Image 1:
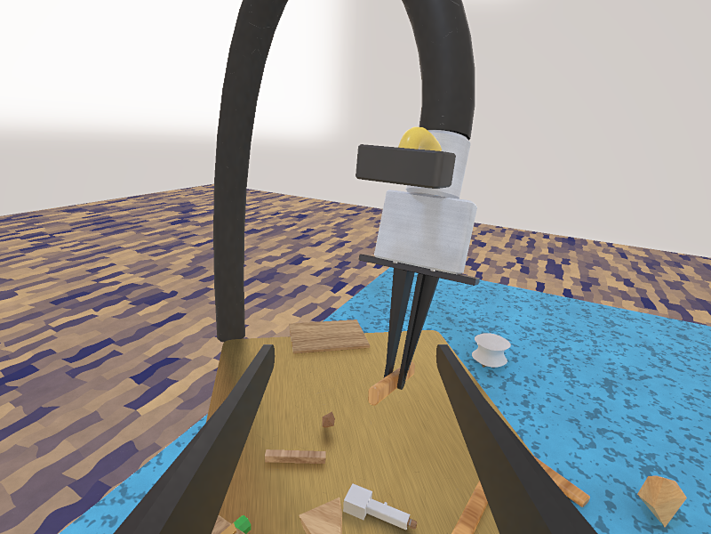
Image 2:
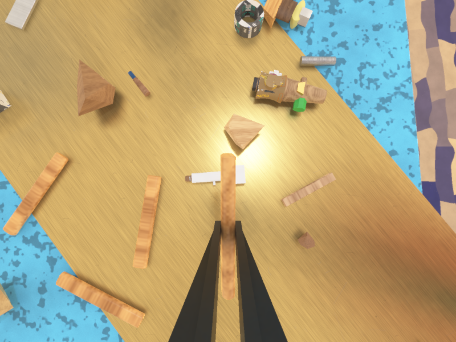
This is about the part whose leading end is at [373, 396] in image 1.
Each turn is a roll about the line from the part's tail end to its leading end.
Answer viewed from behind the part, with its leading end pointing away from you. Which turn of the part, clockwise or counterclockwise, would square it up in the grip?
counterclockwise
